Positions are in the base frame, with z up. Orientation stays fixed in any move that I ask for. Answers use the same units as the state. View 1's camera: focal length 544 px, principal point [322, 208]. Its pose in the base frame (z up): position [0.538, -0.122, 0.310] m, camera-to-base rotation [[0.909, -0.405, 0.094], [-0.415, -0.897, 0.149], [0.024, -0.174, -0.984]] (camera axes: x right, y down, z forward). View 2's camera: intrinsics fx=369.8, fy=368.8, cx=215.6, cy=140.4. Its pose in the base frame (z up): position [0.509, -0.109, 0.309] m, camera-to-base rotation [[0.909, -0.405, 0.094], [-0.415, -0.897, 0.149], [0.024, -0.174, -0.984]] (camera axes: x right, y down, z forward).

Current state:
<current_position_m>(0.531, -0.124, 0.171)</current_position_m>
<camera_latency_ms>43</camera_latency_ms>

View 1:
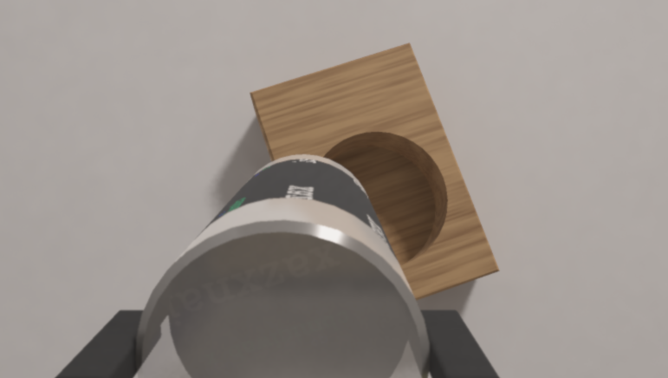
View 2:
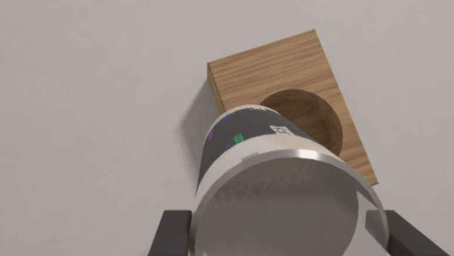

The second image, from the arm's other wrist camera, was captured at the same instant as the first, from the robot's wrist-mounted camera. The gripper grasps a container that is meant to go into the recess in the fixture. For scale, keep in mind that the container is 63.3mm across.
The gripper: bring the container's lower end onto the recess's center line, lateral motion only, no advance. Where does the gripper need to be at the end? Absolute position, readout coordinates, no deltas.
(0.572, -0.125, 0.171)
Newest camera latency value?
43 ms
